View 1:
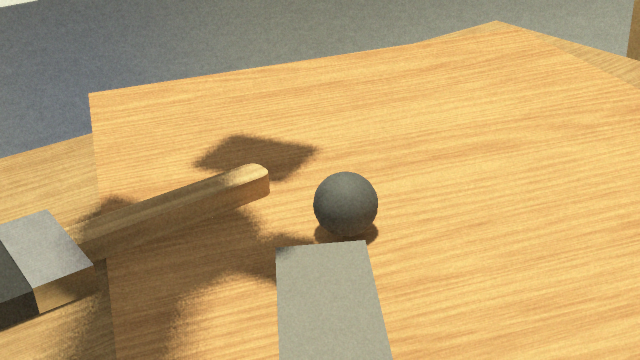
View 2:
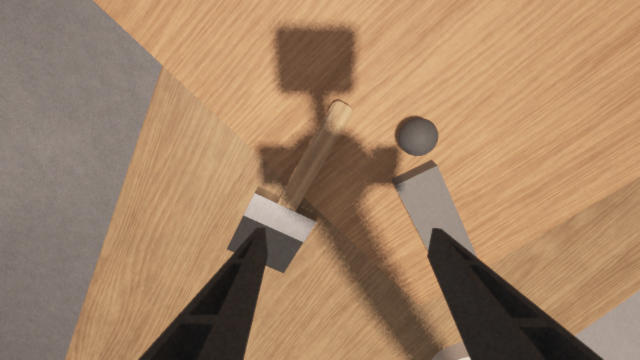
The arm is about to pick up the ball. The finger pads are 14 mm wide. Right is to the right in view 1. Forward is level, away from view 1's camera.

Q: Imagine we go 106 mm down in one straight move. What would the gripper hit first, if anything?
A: Nothing
